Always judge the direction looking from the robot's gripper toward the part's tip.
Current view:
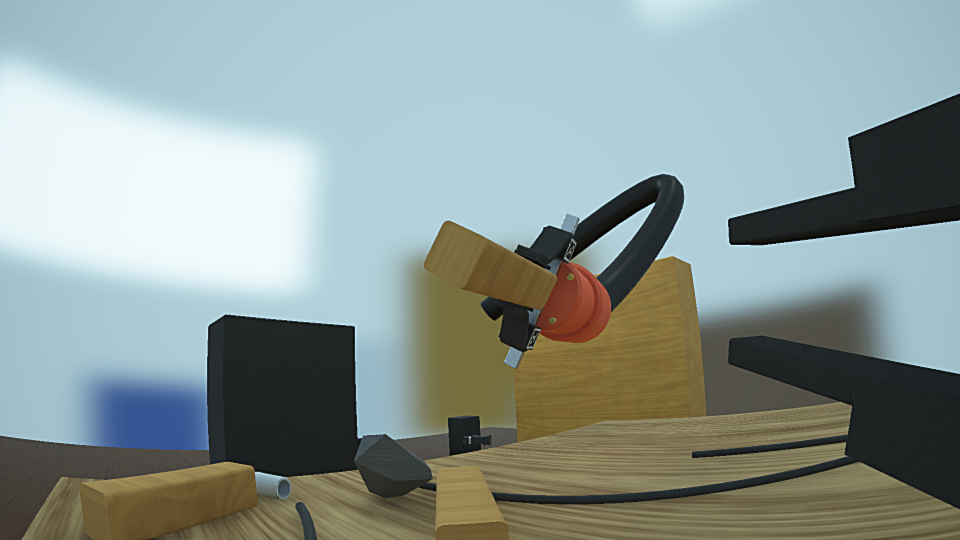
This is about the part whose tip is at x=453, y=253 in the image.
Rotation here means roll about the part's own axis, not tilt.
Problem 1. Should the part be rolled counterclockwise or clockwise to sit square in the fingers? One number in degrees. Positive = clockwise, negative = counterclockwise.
5
